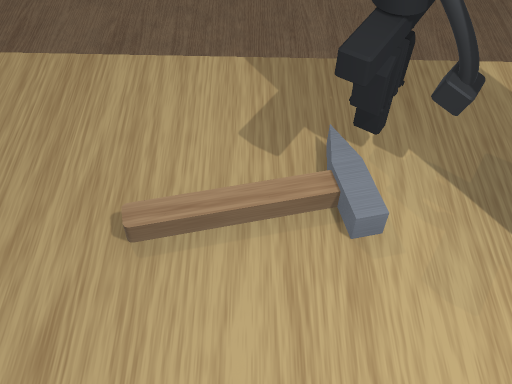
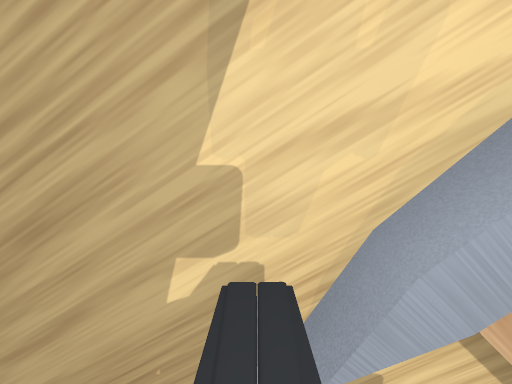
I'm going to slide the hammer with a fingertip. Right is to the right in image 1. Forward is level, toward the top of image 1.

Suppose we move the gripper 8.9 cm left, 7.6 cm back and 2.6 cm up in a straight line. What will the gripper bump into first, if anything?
Nothing
